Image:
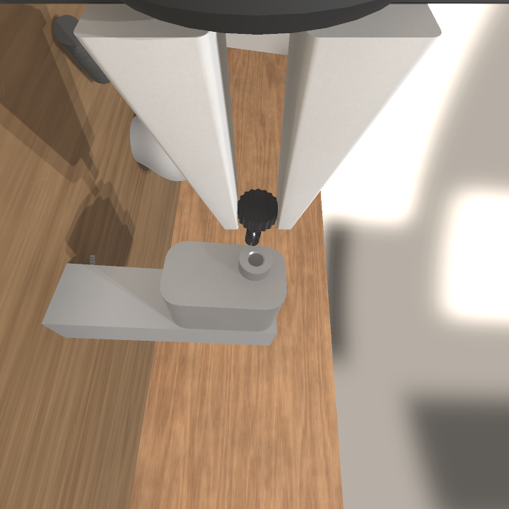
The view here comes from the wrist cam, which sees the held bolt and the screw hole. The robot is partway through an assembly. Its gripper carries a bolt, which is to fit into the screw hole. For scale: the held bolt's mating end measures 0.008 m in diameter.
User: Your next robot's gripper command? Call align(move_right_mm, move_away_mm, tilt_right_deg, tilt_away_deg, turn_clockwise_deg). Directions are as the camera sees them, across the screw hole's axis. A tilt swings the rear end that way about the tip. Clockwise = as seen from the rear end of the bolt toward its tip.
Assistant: align(4.1, -8.9, -1, 5, 0)
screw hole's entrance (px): (256, 258)
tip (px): (252, 240)
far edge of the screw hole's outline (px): (257, 252)
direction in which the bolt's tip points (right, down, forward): [-0.11, 0.44, 0.89]
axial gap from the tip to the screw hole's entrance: 4.1 mm
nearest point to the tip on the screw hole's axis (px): (256, 255)
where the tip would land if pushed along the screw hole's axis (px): (251, 244)
